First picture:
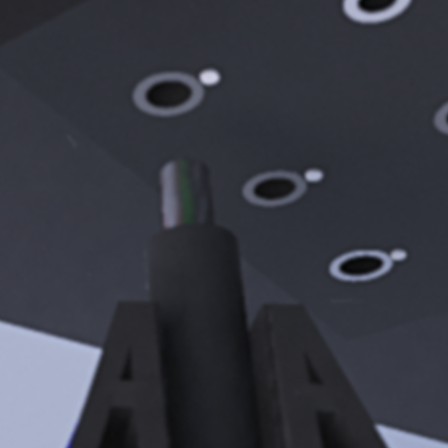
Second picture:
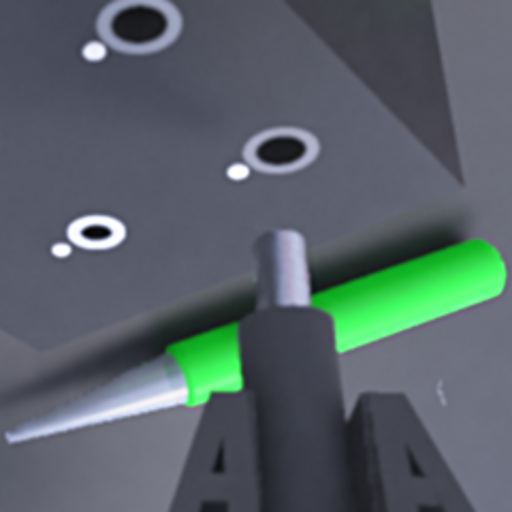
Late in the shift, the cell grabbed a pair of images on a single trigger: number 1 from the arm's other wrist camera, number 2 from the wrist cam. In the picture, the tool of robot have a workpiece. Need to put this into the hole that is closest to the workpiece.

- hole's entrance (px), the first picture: (168, 94)
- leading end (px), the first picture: (184, 167)
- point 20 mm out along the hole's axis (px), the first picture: (180, 235)
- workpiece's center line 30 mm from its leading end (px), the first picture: (205, 405)
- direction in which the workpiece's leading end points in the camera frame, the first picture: [0.04, -0.83, 0.55]
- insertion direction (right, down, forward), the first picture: [0.03, -0.85, 0.53]
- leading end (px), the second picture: (277, 237)
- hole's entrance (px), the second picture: (280, 150)
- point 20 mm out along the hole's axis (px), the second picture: (295, 304)
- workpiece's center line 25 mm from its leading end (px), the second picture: (296, 453)
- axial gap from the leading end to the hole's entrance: 11.2 mm
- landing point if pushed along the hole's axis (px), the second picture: (270, 154)
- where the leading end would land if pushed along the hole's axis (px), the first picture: (177, 90)

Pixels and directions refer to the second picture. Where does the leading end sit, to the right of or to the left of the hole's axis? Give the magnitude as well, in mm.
left, 1.2 mm

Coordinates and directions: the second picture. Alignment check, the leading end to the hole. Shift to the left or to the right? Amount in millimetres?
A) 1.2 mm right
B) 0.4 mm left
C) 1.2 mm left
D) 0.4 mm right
A

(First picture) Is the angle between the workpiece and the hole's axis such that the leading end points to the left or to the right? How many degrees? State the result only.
0 degrees
